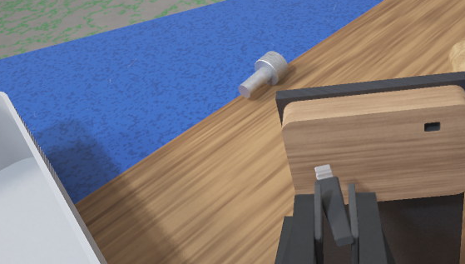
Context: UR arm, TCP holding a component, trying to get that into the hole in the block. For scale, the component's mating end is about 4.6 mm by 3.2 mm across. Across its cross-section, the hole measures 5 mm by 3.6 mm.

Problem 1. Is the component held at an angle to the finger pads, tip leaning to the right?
No
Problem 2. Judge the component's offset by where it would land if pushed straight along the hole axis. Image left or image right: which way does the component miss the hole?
Image left
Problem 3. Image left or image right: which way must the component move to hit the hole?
Image right
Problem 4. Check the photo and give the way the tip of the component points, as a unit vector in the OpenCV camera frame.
[-0.13, -0.21, 0.97]
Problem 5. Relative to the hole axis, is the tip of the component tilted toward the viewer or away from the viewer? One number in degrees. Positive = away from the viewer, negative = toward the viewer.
19.6
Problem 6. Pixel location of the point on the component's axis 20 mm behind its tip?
(333, 204)
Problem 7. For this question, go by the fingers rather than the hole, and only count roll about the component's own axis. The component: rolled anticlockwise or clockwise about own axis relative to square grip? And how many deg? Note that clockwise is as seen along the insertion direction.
7.0 deg anticlockwise
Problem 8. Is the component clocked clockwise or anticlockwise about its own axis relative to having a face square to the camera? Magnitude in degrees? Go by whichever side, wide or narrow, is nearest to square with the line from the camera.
6.6 deg clockwise
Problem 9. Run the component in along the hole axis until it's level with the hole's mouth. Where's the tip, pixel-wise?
(322, 143)
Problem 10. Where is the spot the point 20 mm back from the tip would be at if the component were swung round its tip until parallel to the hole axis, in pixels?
(323, 227)
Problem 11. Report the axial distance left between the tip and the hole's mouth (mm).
11.4
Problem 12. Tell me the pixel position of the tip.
(322, 170)
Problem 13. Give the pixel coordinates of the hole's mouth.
(432, 126)
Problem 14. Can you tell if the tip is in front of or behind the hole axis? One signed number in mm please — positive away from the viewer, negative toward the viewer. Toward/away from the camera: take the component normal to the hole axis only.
0.5
